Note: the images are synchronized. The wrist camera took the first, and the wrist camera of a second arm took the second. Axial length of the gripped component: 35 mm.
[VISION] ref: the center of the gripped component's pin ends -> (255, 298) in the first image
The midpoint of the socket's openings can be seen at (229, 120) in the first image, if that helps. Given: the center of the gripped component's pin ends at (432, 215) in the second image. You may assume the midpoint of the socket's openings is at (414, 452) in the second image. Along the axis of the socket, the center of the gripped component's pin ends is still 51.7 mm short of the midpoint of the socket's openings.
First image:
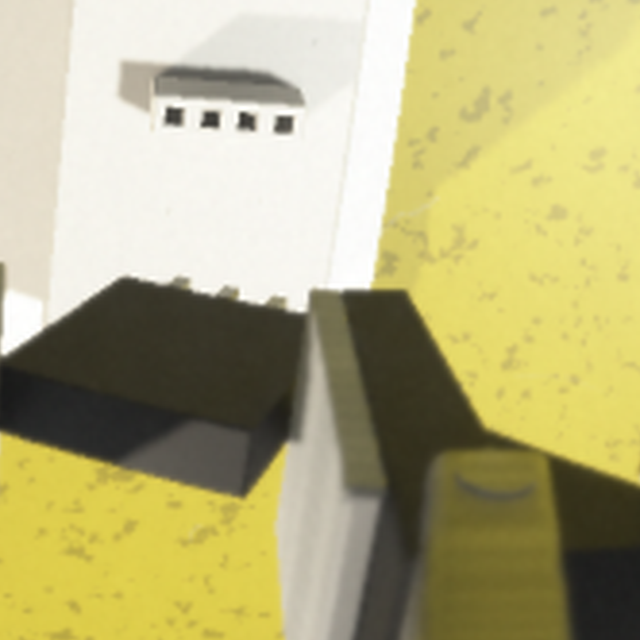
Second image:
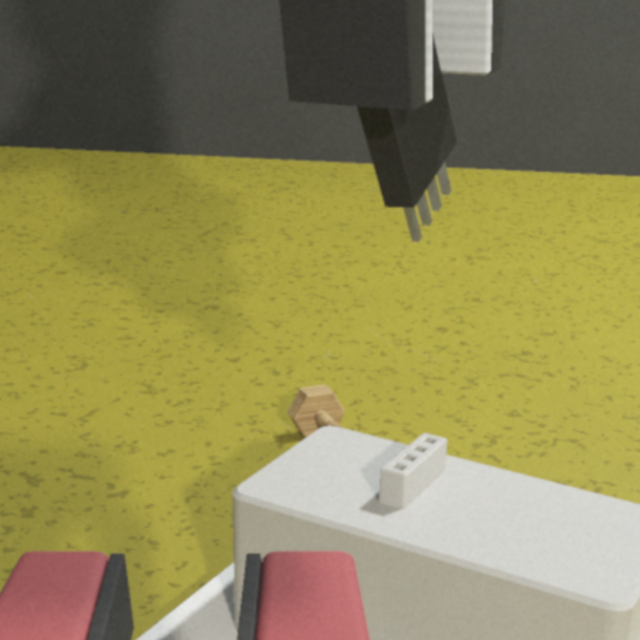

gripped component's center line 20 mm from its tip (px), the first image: (185, 365)
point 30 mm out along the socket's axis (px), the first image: (247, 206)
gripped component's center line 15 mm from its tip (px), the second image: (415, 147)
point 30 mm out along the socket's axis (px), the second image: (423, 319)
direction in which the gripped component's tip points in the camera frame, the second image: [0.26, 0.68, 0.68]
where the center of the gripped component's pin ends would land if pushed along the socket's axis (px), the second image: (416, 455)
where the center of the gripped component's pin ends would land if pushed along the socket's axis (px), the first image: (221, 126)
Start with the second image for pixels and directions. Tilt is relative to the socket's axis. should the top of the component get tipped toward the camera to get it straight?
no
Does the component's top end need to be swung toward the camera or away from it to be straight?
The top end needs to be swung away from the camera.
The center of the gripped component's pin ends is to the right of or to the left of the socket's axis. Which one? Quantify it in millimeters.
0 mm
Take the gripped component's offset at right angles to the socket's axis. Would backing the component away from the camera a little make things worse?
No
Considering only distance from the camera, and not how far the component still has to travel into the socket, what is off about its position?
It is too close to the camera
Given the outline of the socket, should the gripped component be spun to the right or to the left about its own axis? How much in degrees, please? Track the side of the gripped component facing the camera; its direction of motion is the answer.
1° left
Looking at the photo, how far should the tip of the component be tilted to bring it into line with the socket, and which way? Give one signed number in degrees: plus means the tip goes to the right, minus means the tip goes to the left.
-15°
